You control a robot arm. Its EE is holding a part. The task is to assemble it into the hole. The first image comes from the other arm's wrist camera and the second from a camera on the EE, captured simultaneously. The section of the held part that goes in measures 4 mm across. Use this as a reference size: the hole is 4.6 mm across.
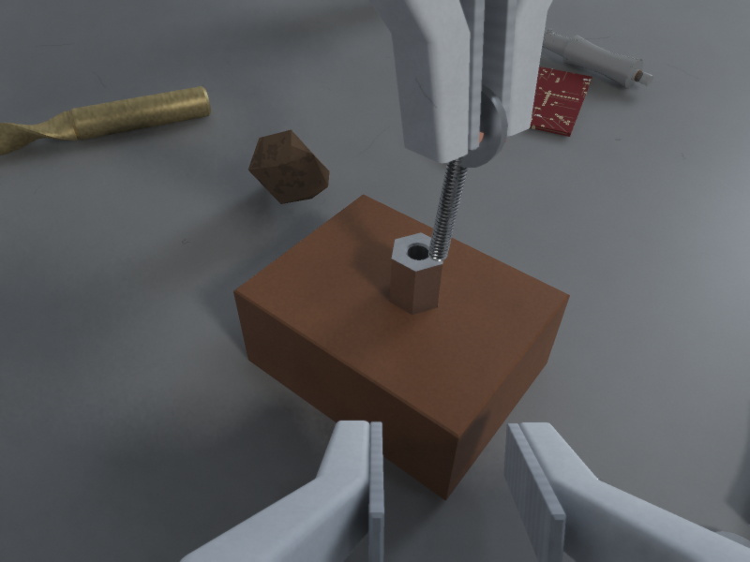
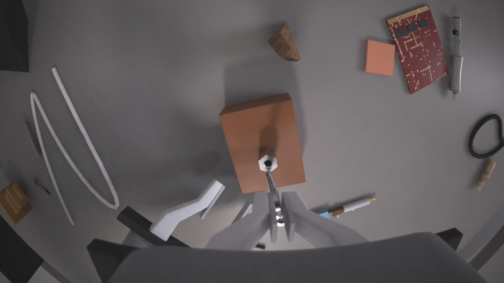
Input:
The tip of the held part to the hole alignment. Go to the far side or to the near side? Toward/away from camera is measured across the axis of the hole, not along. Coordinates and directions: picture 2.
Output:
near side
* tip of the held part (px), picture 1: (437, 255)
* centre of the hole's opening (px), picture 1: (418, 251)
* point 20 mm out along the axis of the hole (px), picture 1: (424, 171)
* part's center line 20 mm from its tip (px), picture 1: (456, 170)
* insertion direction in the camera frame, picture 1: [-0.01, 0.71, 0.71]
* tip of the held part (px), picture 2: (268, 173)
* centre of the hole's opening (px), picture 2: (268, 163)
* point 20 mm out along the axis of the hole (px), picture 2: (268, 181)
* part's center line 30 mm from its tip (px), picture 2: (276, 203)
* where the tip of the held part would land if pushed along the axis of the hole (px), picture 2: (268, 171)
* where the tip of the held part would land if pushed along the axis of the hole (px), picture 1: (436, 263)

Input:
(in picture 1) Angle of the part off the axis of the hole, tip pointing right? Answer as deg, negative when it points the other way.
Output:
-5

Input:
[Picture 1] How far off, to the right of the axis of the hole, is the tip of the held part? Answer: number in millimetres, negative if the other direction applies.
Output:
4

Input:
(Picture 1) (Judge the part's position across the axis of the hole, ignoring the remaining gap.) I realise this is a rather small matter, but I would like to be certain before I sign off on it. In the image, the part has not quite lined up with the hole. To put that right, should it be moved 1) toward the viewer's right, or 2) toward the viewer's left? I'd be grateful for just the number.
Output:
2
